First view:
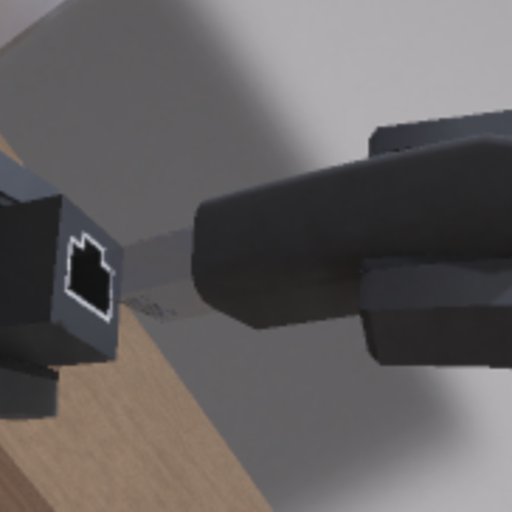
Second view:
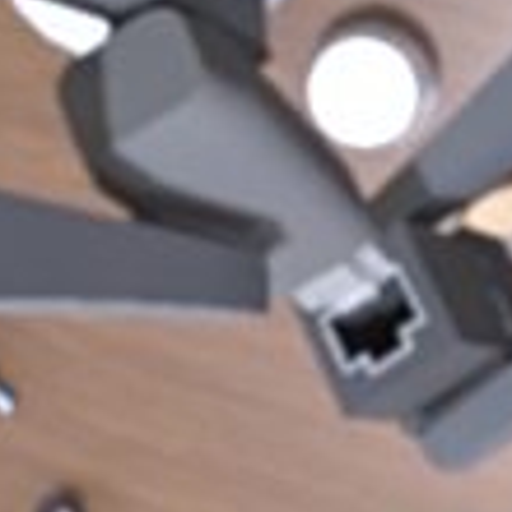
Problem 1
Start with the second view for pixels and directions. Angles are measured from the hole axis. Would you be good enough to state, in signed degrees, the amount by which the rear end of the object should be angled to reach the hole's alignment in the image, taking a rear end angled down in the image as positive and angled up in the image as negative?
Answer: +12°

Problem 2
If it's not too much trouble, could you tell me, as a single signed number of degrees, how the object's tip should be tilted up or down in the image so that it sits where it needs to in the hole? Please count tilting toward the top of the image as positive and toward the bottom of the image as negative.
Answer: +12°

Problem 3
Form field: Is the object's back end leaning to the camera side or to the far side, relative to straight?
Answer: The back end leans 11° to the camera side.

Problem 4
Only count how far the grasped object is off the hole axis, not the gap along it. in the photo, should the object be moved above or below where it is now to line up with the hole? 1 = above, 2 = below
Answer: 2

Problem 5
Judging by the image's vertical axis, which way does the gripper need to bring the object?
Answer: Down

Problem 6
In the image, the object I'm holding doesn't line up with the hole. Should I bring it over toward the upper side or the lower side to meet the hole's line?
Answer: lower
